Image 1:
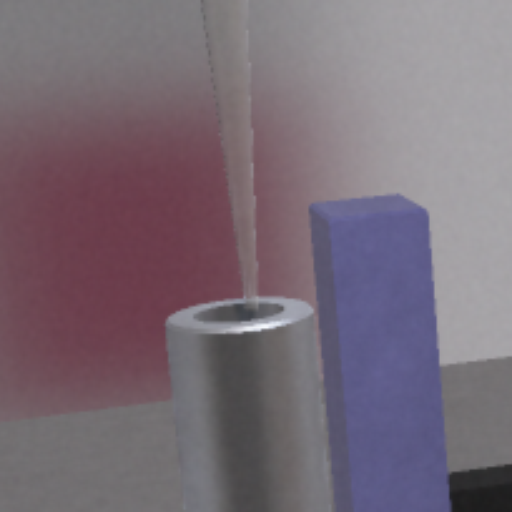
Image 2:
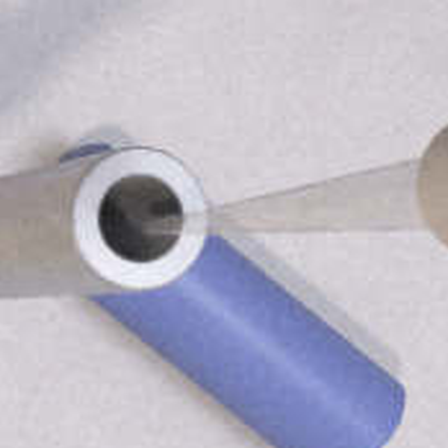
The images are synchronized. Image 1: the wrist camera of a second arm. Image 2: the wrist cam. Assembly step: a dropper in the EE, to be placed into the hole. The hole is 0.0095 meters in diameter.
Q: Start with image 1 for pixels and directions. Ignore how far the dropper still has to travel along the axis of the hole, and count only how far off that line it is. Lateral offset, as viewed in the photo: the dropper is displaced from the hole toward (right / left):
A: Right
